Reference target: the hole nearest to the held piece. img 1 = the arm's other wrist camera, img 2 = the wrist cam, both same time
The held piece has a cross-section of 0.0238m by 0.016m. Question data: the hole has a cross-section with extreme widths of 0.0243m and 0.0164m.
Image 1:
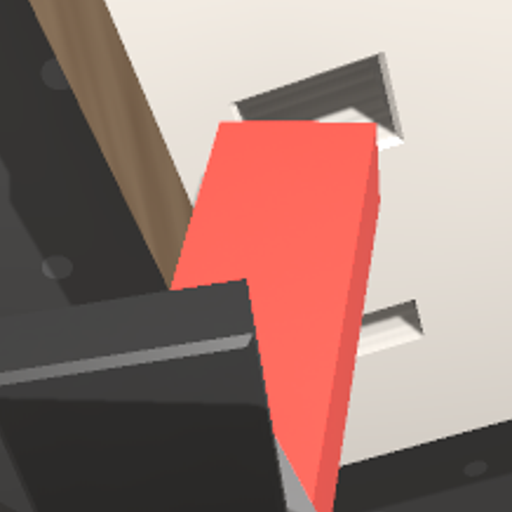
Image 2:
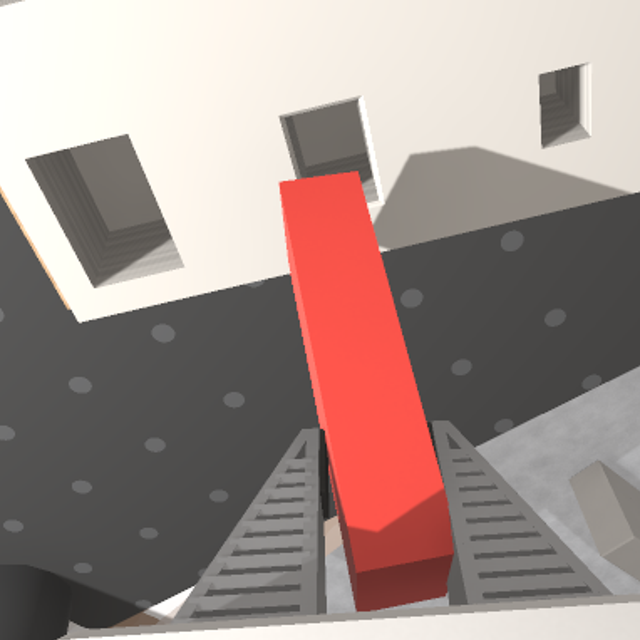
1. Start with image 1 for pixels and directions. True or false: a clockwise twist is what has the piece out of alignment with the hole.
True

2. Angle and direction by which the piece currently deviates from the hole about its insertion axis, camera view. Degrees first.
9° clockwise

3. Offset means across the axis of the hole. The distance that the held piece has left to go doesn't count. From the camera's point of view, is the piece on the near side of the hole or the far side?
The near side.

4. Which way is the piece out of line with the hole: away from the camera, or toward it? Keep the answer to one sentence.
It is out of line toward the camera.

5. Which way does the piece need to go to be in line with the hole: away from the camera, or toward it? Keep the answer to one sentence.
It needs to go away from the camera.

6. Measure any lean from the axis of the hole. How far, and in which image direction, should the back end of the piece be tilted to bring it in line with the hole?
18° to the right

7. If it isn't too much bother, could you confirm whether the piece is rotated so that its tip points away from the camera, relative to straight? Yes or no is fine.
No

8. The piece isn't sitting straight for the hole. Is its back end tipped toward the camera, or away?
Away

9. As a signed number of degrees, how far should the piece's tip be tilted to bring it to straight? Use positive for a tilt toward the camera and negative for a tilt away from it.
-2°

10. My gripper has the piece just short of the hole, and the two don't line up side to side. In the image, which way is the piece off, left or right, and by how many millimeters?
Left, 4.3 mm

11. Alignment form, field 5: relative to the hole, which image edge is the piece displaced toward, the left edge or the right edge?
Left edge

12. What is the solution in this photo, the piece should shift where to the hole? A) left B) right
B
